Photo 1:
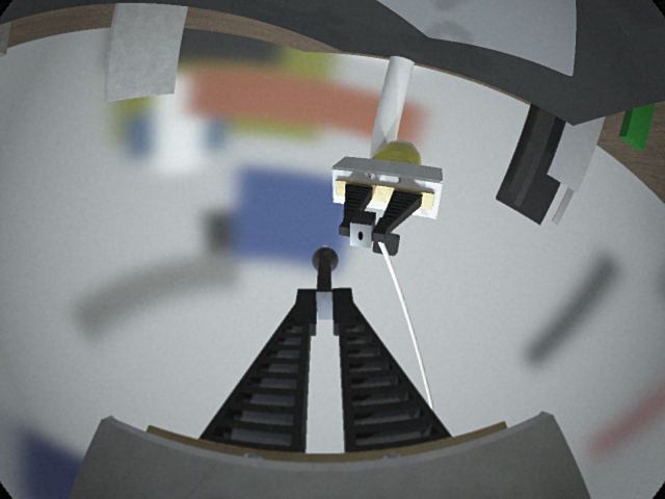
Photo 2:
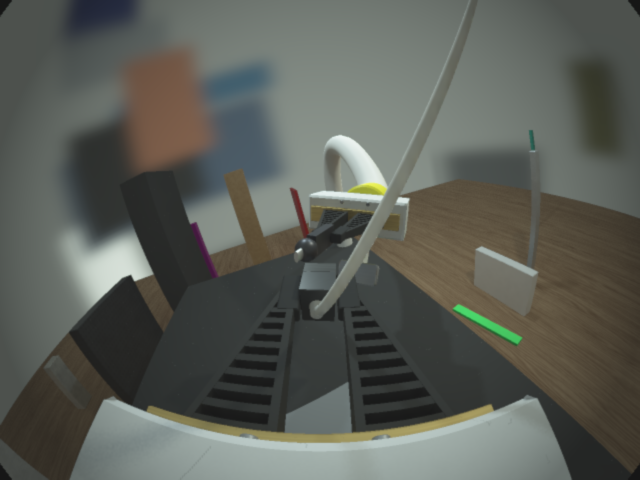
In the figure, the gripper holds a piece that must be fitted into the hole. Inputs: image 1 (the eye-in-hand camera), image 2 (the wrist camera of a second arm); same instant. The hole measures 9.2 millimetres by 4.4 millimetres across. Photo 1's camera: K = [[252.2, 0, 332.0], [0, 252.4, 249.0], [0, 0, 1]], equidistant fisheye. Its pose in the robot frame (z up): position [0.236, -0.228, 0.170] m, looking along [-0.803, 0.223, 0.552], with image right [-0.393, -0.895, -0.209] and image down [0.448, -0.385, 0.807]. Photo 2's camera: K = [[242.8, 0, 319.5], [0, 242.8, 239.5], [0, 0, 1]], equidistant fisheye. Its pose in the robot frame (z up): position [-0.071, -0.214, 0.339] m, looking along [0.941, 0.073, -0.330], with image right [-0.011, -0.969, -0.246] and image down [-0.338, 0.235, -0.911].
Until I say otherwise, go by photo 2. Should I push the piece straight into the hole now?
No. Tilt the piece's back end 21 degrees left and 5 degrees to the near side, pivoting on its tip. Move the piece 18.7 mm right and 8.3 mm to the near side. Then slide it straight in.
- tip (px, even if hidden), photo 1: [325, 249]
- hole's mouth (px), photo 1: [360, 235]
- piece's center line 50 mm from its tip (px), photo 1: [324, 289]
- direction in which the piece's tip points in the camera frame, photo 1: [-0.02, -0.45, 0.89]
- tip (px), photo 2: [296, 257]
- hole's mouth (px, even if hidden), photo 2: [321, 279]
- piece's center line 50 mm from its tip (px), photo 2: [323, 238]
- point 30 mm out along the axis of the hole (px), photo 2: [324, 253]
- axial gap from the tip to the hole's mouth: 30.2 mm
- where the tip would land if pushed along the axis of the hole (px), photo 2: [288, 282]
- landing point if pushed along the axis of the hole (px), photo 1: [337, 228]
